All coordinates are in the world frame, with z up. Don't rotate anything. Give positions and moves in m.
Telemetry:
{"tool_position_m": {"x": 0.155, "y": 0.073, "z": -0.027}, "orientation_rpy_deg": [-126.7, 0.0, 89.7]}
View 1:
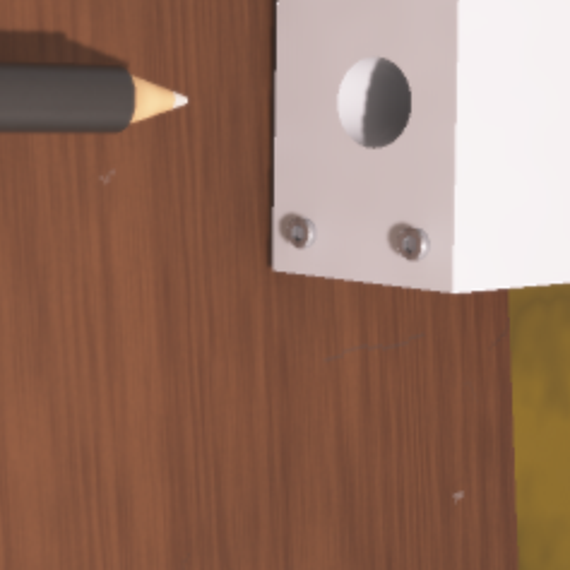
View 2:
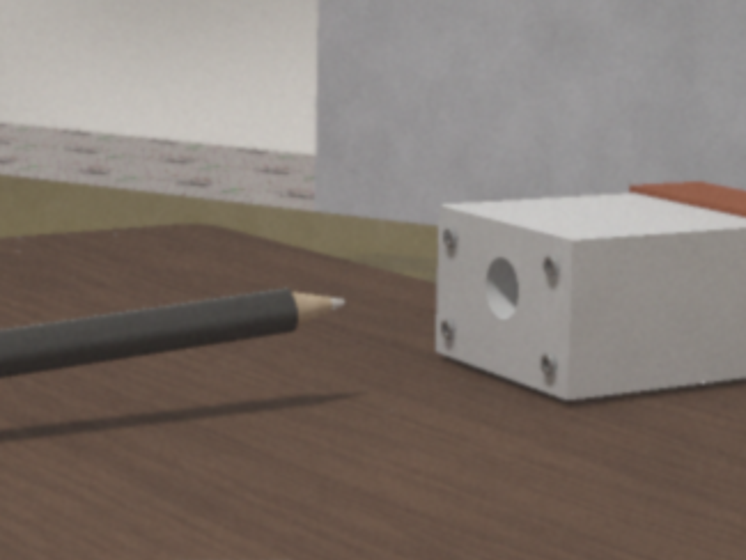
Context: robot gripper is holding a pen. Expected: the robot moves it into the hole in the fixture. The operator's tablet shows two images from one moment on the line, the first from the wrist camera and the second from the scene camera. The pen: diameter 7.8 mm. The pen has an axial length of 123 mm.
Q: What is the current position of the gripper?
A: {"x": 0.155, "y": 0.073, "z": -0.027}
